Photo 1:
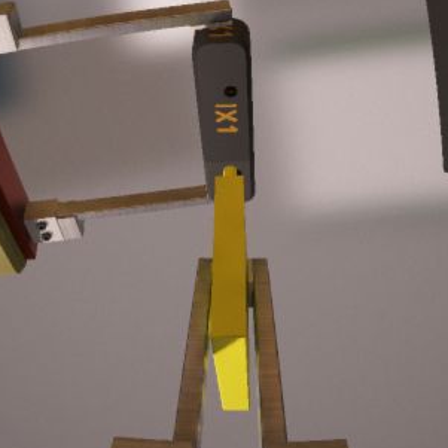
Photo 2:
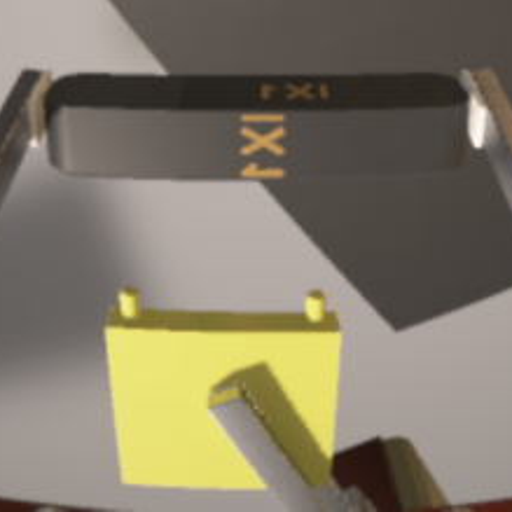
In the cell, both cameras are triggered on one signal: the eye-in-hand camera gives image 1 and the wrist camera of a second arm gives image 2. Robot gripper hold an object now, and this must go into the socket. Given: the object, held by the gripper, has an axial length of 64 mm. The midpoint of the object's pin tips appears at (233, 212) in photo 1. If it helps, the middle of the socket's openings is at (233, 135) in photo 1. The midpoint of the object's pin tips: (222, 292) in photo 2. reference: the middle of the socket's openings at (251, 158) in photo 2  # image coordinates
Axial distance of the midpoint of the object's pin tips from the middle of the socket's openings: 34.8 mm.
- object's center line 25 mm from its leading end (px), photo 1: (233, 269)
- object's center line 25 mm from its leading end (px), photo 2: (224, 373)
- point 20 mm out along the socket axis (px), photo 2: (251, 238)
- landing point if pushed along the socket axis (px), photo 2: (220, 158)
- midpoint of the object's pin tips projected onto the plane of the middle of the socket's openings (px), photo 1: (233, 147)
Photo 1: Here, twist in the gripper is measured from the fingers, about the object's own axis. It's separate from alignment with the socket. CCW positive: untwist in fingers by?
-3°
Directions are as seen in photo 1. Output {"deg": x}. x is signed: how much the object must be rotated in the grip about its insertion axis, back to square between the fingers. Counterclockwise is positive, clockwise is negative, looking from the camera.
{"deg": -3}
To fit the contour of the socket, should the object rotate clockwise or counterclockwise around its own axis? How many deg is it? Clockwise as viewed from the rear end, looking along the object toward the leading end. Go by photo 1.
0°
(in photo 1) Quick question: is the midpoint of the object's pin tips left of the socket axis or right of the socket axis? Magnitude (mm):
0.2 mm right
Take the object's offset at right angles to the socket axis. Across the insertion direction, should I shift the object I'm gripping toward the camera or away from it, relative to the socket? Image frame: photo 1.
I should shift it toward the camera.
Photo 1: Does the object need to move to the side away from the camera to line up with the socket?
No
